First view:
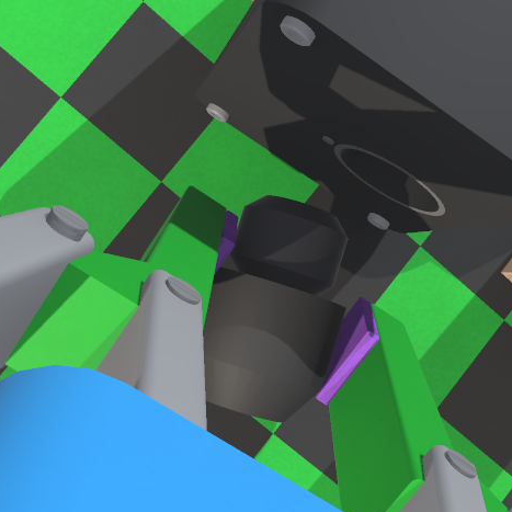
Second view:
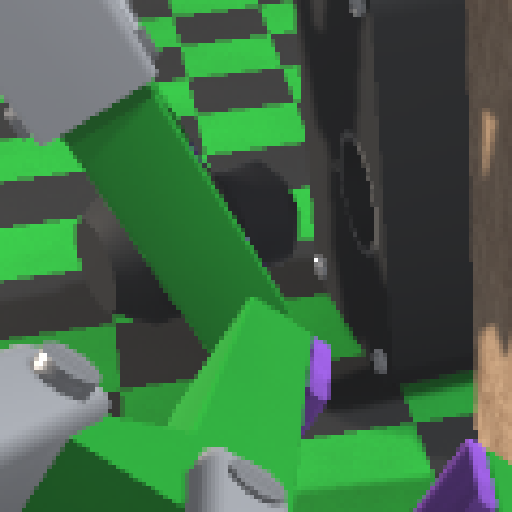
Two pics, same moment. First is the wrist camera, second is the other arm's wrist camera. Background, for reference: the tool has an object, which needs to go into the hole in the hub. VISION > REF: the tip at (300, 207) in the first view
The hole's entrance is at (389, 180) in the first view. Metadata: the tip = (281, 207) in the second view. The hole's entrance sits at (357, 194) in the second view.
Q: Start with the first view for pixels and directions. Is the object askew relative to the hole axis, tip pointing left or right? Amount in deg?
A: left, 14 deg

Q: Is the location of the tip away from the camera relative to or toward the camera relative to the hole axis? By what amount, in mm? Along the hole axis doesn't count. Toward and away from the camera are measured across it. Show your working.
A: The first view: tip at (300, 207), hole at (389, 180)
The second view: tip at (281, 207), hole at (357, 194)
Let g be the gap along the axis, d the offset away from the first view's camera, and s the offset to the right in the first view
s ≈ -10.3 mm
In the first view it looks 11.4 mm out along the axis: 0.97 g + 0.25 d + 0.01 s = 11.4
In the second view it looks -0.2 mm across the axis (down is positive): 0.97 d + 0.25 s = -0.2
Solving: g = 11.2 mm, d = 2.4 mm
=> away, 2.4 mm

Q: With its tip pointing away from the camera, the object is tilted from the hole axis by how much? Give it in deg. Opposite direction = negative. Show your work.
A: If it were straight, the object would be seen about 80° from end-on
It's seen about 82° from end-on
Its rear end leans 82 - 80 = 2° away from the camera, so its tip points toward the camera
=> -2

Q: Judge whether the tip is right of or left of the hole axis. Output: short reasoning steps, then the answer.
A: Tip at (300, 207), hole at (389, 180)
Gap along the axis ≈ 11.3 mm
Pushed straight in, it lands at (335, 151)
Its miss has a component of 60.9 px left
Scale that way ≈ 5.93 px/mm
Offset = 60.9 / 5.93 = 10.3 mm
=> left
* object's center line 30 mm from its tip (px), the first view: (247, 377)
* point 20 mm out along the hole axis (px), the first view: (327, 282)
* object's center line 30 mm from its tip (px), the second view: (124, 257)
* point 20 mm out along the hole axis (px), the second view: (243, 216)
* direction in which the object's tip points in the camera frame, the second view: [0.85, -0.34, 0.40]
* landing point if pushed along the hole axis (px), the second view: (343, 195)

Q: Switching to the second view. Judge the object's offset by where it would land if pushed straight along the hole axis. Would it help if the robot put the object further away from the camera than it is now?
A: No

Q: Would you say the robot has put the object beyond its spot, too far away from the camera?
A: Yes
